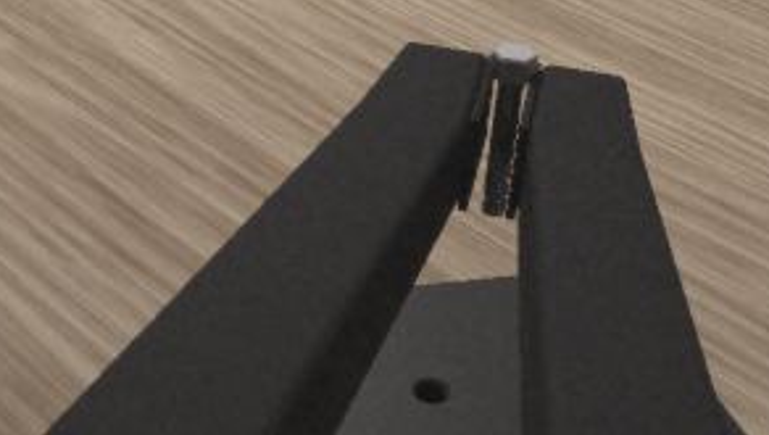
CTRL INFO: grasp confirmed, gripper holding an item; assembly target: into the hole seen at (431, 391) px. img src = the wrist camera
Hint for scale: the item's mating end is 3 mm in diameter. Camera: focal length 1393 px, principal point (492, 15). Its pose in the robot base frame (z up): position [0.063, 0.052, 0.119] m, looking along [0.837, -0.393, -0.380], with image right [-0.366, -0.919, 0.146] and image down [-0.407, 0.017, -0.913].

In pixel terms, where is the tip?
(492, 211)
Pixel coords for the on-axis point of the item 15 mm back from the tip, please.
(509, 96)
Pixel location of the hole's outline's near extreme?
(429, 400)
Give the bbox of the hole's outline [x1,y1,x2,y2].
[416, 381, 446, 401]
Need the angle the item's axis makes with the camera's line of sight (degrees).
59 degrees
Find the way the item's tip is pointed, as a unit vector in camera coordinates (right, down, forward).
[-0.12, 0.91, 0.39]
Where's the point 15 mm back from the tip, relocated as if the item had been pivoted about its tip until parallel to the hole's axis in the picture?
(512, 95)
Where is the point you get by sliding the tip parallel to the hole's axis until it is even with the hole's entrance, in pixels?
(464, 380)
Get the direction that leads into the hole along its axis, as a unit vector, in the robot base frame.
[0.00, 0.00, -1.00]
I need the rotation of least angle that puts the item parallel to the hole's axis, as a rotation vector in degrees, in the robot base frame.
[1, 0, 0]
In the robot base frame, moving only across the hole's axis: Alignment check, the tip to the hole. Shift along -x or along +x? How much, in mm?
-x, 1.1 mm
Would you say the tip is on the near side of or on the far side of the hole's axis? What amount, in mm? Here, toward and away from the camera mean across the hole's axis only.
far side, 3.1 mm
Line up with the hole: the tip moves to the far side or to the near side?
near side
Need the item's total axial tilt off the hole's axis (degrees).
1 degree
